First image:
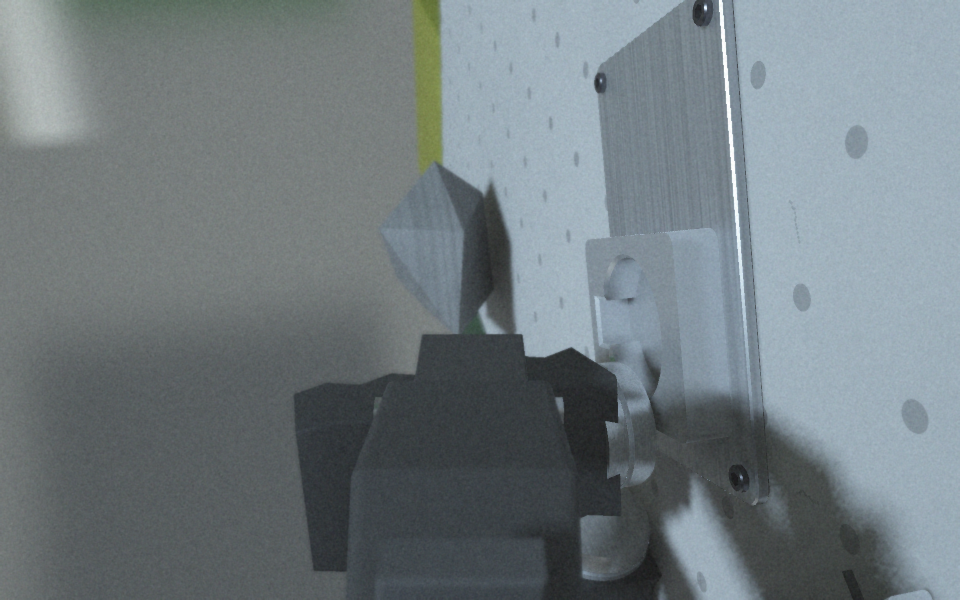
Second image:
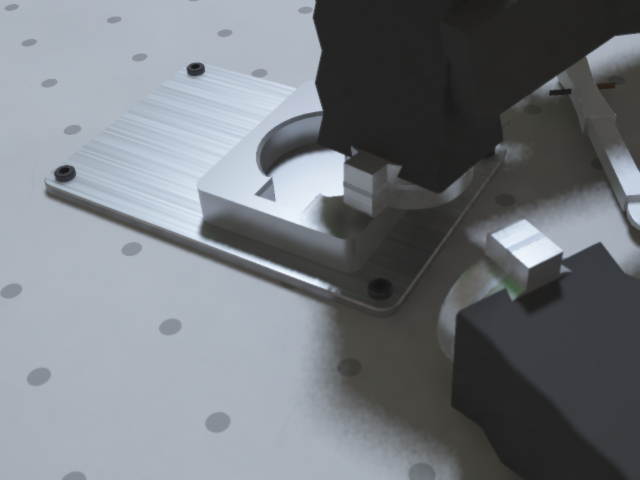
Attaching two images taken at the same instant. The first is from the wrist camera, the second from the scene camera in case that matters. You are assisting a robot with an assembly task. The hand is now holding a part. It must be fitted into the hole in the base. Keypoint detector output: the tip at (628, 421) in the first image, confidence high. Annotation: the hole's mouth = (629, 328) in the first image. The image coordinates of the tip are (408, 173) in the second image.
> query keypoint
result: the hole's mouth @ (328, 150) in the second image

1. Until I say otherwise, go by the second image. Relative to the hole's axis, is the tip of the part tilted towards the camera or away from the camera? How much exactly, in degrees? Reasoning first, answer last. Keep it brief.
If it were straight, the part would be seen about 52° from end-on
It's seen about 56° from end-on
Its back end leans 56 - 52 = 4° away from the camera, so its tip points towards the camera
So: towards, 4°

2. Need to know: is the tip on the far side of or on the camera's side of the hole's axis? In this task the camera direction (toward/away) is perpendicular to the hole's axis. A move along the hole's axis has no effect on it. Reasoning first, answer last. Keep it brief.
The second image: tip at (408, 173), hole at (328, 150)
The first image: tip at (628, 421), hole at (629, 328)
Let g be the gap along the axis, d the offset away from the second image's camera, and s the offset to the right in the second image
s ≈ 19.4 mm
In the second image it looks -6.6 mm out along the axis: 0.81 g + 0.59 d - 0.03 s = -6.6
In the first image it looks 3.2 mm out along the axis: 0.93 g - 0.34 d - 0.14 s = 3.2
Solving: g = 1.8 mm, d = -12.6 mm
So: camera's side

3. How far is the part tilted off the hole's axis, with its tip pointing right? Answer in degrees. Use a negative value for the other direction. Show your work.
Tip at (408, 173)
30 mm back along its center line: (413, 59)
If it were straight, that would be at (408, 63)
The difference has a component of 4.8 px right
At about 4.62 px/mm, that's 4.8 / 4.62 = 1.0 mm
Its back end leans asin(1.0 / 30) = 2° that way, so its tip points left
So: -2

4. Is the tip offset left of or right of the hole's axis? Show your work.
Tip at (408, 173), hole at (328, 150)
Gap along the axis ≈ 1.7 mm
Pushed straight in, it lands at (408, 178)
Its miss has a component of 79.2 px right
Scale that way ≈ 4.07 px/mm
Offset = 79.2 / 4.07 = 19.5 mm
So: right

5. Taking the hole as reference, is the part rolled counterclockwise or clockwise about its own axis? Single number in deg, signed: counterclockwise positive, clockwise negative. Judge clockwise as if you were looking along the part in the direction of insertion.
-8

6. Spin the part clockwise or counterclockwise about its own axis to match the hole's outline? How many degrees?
counterclockwise, 8°

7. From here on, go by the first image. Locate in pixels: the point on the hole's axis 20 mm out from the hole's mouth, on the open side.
(550, 338)

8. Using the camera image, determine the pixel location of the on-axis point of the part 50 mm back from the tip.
(431, 455)

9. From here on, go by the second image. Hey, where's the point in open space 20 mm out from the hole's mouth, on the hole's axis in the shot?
(323, 82)

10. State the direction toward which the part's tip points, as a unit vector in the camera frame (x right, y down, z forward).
[0.03, 0.78, 0.63]

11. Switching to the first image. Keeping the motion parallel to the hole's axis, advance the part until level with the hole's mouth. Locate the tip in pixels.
(635, 420)

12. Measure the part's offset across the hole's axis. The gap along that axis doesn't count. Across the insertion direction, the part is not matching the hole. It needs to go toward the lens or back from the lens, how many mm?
Toward the lens, 6.0 mm.

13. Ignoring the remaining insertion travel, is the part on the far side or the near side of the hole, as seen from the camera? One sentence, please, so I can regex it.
It is on the far side.
